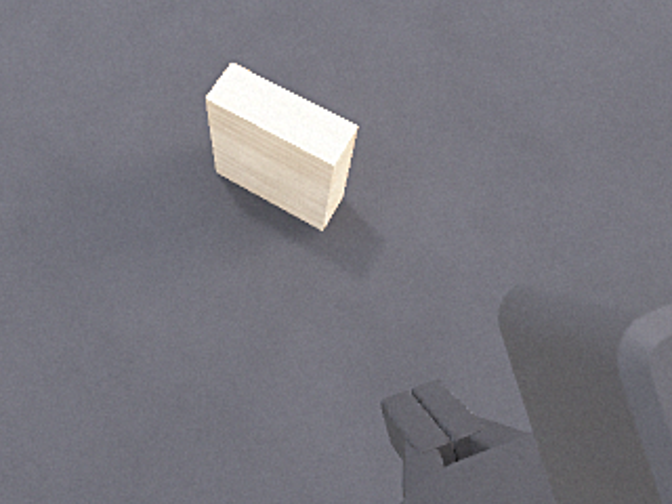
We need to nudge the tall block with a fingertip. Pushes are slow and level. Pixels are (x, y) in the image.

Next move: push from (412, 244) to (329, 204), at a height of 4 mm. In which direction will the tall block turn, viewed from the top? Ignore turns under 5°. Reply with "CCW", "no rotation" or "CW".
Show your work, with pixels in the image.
In the image, it goes mostly left.
The center of mass is at (279, 151). Projected to the push's height, it's at (278, 180).
The push's line passes through the center of mass.
Pushing left, through the center of mass, slides it with almost no turn.
Answer: no rotation
